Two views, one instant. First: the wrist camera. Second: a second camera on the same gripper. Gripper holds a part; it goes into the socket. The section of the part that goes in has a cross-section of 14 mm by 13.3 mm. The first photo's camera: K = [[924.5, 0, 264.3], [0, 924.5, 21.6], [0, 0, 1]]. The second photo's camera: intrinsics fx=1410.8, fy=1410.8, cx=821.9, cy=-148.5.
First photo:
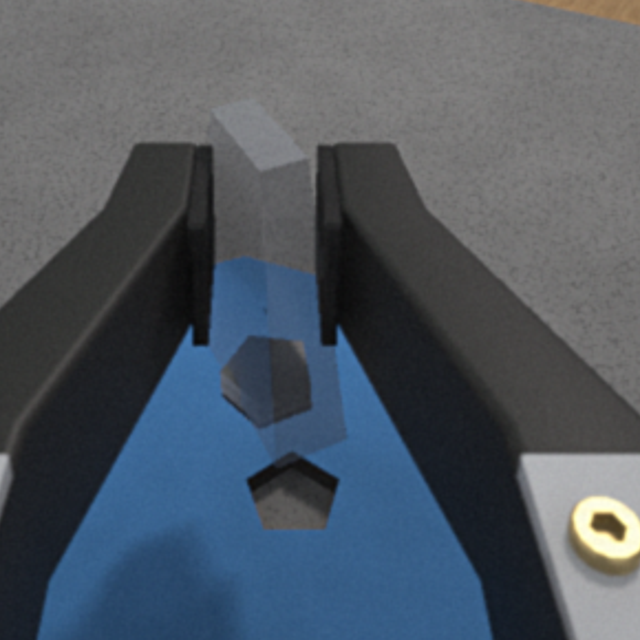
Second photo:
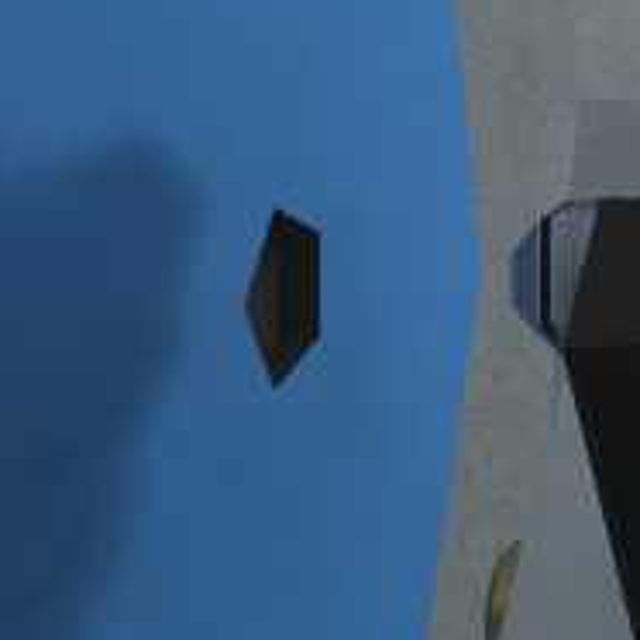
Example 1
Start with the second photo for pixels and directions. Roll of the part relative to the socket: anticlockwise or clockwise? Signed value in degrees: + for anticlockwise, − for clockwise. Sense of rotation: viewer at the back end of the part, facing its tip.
24
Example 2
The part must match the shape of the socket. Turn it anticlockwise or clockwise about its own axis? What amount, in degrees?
Clockwise, 24°
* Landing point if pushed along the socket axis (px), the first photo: [269, 516]
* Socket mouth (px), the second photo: [287, 293]
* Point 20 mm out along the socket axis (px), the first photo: [294, 405]
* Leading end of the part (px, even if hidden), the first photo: [270, 408]
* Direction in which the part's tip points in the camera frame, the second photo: [-0.99, 0.11, 0.09]
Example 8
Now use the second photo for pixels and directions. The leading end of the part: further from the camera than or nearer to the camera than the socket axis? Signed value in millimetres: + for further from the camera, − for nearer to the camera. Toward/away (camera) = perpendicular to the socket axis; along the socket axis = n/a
-6
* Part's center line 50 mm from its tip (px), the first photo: [256, 132]
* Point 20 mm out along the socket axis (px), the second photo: [494, 281]
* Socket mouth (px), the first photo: [293, 492]
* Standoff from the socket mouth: 24 mm
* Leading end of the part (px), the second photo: [521, 281]
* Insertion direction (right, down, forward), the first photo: [0.00, 0.91, 0.41]
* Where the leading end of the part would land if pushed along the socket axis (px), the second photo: [256, 297]
